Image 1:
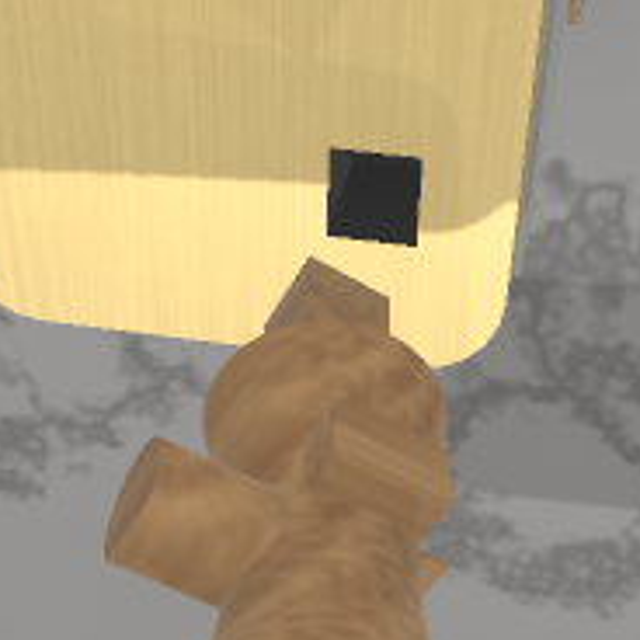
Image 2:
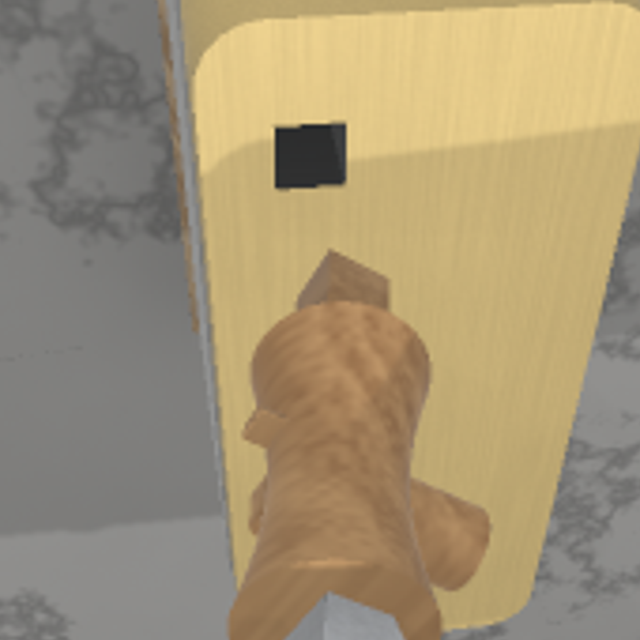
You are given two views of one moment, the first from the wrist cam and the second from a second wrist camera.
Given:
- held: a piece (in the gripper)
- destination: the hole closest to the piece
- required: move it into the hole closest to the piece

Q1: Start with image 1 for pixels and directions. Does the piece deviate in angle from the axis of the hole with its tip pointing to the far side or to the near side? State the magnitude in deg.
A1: Near side, 1°

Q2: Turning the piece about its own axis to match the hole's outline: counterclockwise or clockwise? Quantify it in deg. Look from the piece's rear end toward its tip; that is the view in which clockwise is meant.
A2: Counterclockwise, 29°

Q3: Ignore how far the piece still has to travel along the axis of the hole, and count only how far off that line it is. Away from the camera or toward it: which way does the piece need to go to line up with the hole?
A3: away

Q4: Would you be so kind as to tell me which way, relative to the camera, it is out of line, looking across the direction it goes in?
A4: Toward the camera

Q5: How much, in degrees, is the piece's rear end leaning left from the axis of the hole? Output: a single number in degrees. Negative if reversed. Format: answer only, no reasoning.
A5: -10

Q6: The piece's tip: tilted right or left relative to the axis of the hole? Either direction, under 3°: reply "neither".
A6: Left
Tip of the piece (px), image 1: (326,308)
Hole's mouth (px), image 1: (373,198)
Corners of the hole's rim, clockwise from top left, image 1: (328,147), (423,158), (416,247), (326,236)
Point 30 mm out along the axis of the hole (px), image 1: (310,398)
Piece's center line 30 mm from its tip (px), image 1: (322,586)
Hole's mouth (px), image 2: (310,156)
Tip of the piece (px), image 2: (342,286)
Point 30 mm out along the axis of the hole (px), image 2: (352,345)
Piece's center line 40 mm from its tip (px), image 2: (335,588)
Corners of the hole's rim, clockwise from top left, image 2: (273,126), (346,122), (345,185), (275,190)
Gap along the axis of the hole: 20.0 mm
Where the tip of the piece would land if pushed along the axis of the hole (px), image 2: (315,166)
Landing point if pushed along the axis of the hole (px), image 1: (367,182)

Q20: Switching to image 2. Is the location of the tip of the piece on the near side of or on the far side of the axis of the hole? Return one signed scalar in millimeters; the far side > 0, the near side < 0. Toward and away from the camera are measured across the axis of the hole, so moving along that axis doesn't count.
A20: 1.4

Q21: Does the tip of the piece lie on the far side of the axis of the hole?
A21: Yes
